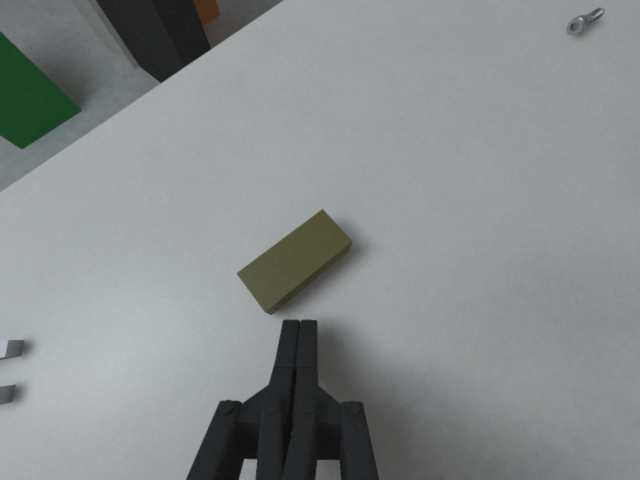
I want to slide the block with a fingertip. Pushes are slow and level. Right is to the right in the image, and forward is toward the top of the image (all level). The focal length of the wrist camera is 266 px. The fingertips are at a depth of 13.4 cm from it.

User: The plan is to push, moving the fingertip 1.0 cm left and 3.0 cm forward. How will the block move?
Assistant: It slides, and turns clockwise by about 30° (seen from above).

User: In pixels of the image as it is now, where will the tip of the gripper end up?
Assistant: (283, 279)

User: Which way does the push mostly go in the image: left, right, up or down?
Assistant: up

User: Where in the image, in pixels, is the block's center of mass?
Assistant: (297, 261)

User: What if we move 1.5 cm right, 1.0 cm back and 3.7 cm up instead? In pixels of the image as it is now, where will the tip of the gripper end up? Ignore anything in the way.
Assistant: (335, 364)

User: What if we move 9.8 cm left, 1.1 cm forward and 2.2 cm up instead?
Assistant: (76, 310)

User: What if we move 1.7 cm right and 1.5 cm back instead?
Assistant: (335, 370)
